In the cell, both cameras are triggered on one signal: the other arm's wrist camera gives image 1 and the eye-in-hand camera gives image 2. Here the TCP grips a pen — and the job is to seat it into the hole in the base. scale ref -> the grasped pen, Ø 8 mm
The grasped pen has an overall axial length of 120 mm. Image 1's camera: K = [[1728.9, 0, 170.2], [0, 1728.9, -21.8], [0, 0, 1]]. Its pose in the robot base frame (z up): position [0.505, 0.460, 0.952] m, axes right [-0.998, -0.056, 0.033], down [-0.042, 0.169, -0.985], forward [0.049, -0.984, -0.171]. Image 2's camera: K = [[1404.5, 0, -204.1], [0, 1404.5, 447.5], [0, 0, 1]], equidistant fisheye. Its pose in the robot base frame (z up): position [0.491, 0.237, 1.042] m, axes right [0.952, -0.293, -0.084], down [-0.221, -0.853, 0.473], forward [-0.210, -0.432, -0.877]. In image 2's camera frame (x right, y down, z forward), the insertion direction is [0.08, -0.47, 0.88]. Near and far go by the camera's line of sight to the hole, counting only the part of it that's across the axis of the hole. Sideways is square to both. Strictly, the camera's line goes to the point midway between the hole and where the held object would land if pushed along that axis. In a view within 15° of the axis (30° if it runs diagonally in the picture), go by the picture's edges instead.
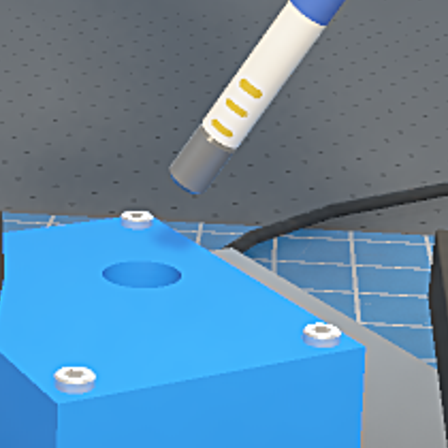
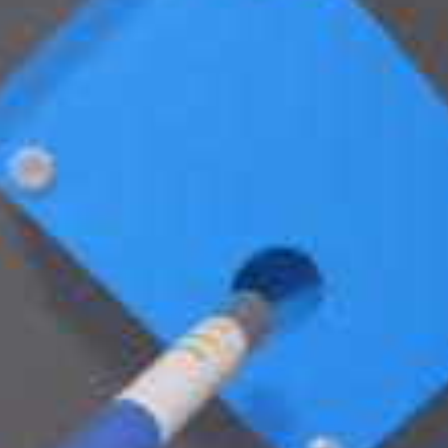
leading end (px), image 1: (184,183)
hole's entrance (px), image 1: (142,274)
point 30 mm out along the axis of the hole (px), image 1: (146,121)
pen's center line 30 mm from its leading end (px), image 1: (275,57)
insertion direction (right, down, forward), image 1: [-0.03, 0.98, 0.17]
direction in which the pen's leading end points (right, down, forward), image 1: [-0.54, 0.79, 0.29]
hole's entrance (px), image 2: (277,291)
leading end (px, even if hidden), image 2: (249,314)
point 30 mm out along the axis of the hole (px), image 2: (325,373)
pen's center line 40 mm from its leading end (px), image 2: (131,429)
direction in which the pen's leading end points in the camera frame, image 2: [0.60, -0.41, 0.68]
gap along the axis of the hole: 20.4 mm
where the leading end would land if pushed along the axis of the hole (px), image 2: (222,263)
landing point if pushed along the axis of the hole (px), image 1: (181,288)

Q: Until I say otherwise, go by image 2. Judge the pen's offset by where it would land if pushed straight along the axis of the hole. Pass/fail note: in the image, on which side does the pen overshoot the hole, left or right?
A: Left

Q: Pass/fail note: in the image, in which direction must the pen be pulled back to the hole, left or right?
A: Right

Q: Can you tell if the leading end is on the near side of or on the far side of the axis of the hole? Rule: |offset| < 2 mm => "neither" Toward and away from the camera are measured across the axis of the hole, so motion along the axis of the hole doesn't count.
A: near side

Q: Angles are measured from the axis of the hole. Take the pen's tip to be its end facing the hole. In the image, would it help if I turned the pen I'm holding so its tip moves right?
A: No
